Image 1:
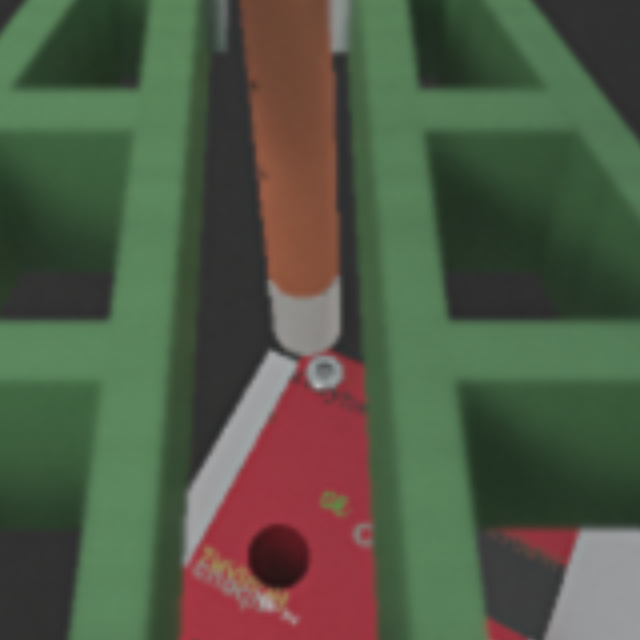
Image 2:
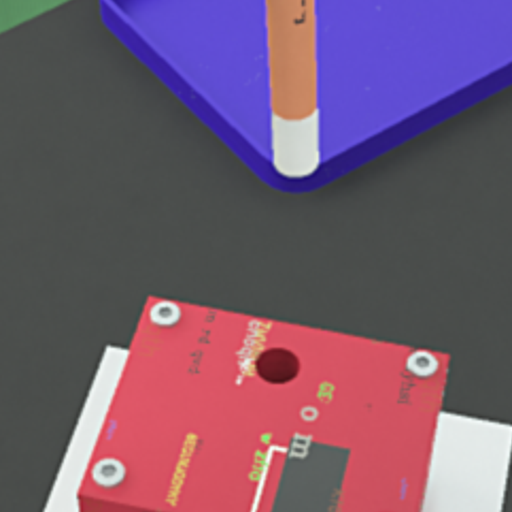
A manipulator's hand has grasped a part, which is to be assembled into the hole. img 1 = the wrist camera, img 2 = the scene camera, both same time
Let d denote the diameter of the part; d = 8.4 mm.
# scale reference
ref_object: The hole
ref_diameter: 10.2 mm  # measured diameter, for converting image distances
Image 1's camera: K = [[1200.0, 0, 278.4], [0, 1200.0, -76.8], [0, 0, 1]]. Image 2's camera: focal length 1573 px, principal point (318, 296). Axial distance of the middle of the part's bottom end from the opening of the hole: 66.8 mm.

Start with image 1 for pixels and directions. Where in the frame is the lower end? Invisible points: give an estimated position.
(307, 328)
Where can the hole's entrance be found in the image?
(278, 556)
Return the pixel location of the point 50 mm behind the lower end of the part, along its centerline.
(290, 77)
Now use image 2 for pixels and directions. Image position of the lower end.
(296, 164)
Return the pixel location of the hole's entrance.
(277, 365)
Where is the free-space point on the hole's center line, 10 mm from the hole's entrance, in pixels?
(278, 337)
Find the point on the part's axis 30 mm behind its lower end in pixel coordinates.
(291, 39)
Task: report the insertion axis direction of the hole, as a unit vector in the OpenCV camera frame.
[-0.04, 0.64, 0.77]
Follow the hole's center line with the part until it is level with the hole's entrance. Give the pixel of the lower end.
(287, 377)
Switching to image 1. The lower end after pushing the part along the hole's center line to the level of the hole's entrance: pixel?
(301, 547)
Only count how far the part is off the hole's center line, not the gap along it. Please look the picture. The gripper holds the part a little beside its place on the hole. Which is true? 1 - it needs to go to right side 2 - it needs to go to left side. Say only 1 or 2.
2
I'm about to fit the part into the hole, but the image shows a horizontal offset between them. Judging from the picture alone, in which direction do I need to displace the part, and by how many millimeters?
Left, 4 mm.
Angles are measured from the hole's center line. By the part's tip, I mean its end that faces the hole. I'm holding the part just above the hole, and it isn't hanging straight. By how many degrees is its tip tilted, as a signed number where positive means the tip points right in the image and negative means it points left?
2.8°
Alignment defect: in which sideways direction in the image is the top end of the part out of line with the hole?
Left
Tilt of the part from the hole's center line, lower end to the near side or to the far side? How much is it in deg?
Far side, 2.6°
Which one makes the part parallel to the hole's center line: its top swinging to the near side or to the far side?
Far side
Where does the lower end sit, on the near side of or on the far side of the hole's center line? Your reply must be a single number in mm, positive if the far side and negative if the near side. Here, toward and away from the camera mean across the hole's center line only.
1
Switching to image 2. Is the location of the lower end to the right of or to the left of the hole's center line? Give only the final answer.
Right
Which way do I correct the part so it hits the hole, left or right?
left
